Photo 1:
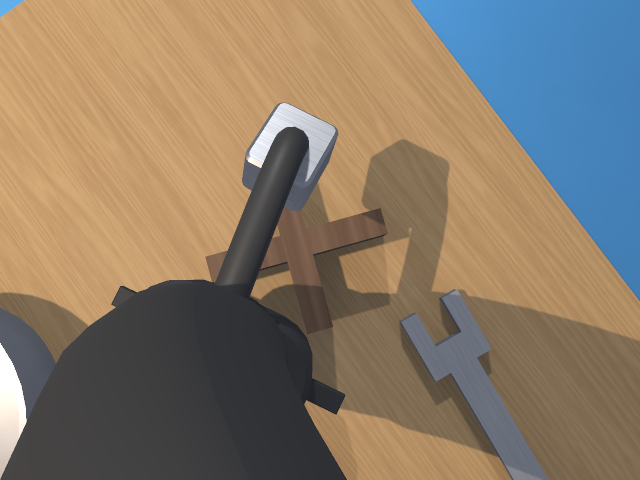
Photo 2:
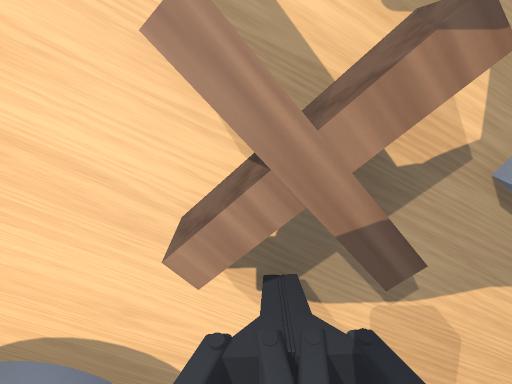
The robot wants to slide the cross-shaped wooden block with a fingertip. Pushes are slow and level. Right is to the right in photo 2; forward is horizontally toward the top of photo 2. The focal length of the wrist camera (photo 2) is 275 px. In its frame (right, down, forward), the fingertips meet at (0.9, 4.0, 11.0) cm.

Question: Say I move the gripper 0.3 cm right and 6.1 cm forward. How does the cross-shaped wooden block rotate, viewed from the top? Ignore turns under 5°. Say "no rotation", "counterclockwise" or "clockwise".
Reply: no rotation

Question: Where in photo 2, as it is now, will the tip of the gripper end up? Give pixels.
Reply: (296, 141)

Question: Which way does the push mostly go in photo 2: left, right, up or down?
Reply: up
